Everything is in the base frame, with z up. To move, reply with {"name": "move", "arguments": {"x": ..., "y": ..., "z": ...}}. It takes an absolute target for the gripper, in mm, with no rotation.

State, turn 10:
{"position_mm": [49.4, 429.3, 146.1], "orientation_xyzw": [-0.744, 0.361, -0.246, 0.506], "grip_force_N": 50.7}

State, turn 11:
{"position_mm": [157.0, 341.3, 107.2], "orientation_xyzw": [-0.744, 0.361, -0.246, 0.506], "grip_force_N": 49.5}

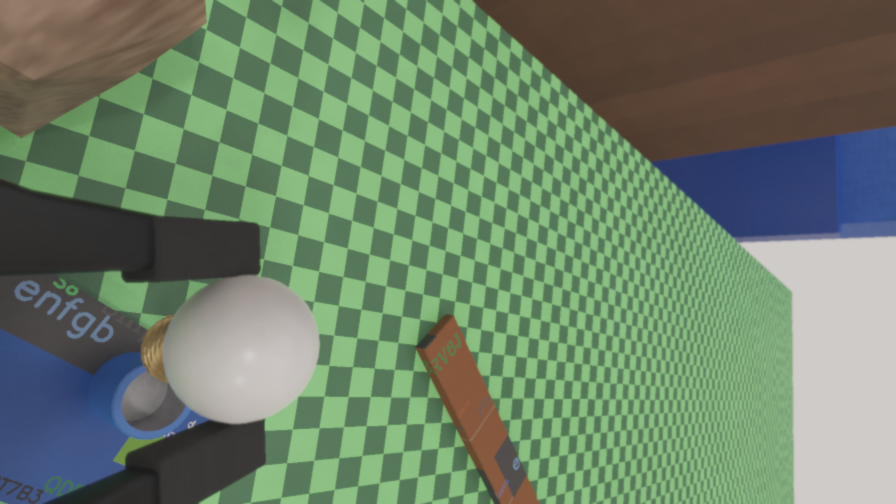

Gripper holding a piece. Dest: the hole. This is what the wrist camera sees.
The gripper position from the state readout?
[157.0, 341.3, 107.2]
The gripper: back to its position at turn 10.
{"name": "move", "arguments": {"x": 49.4, "y": 429.3, "z": 146.1}}
